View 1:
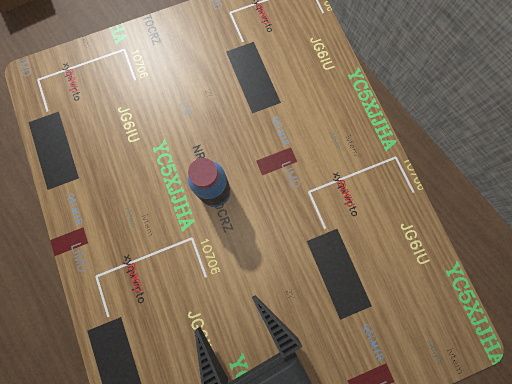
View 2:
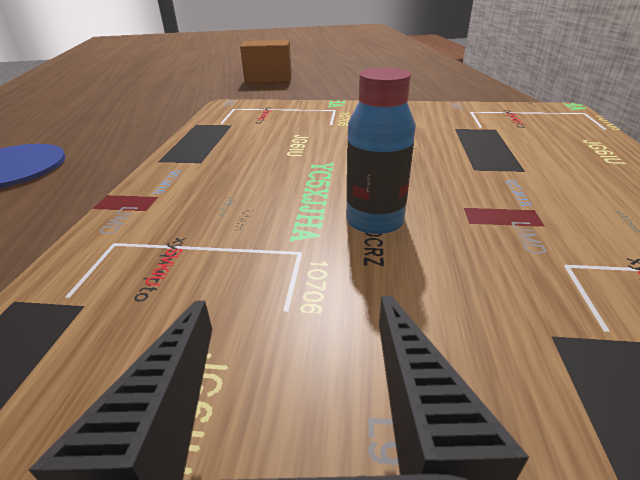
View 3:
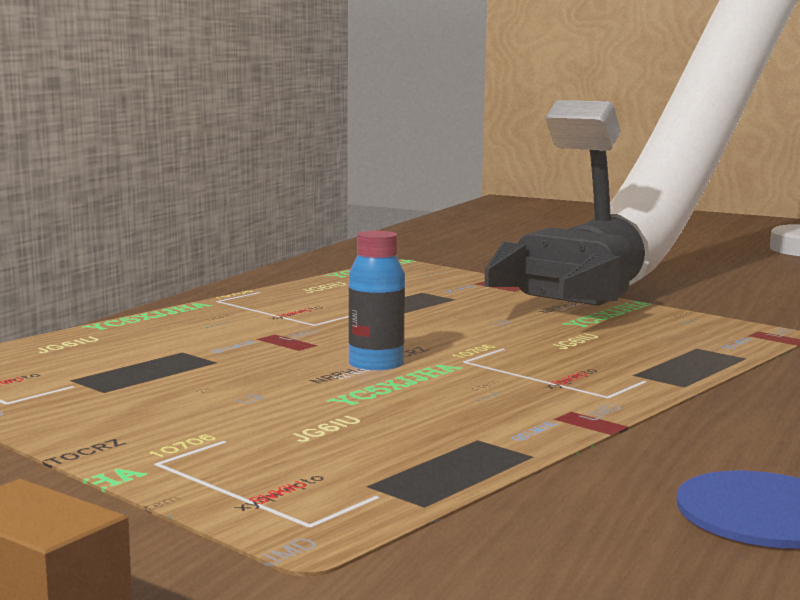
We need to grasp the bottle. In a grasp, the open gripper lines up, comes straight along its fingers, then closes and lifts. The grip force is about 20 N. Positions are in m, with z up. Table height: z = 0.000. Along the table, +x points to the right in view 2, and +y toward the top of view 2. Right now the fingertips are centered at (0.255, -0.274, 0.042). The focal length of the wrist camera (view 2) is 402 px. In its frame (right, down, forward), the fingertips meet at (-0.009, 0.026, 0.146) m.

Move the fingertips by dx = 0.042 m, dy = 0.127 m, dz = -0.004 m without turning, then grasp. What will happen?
It's held firmly, and lifts cleanly.

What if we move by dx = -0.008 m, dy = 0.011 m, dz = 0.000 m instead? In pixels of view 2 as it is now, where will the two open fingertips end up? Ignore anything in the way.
(194, 294) and (355, 290)

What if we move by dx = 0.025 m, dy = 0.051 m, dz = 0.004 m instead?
(287, 227) and (421, 223)

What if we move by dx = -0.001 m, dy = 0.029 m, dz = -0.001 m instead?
(221, 266) and (368, 262)

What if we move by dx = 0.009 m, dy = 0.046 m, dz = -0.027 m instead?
(257, 285) and (382, 282)

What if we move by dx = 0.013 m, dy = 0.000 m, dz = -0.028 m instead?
(254, 364) and (408, 360)

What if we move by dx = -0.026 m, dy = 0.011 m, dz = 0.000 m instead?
(149, 294) and (310, 290)

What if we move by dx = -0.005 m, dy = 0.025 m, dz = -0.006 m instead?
(213, 282) and (360, 278)
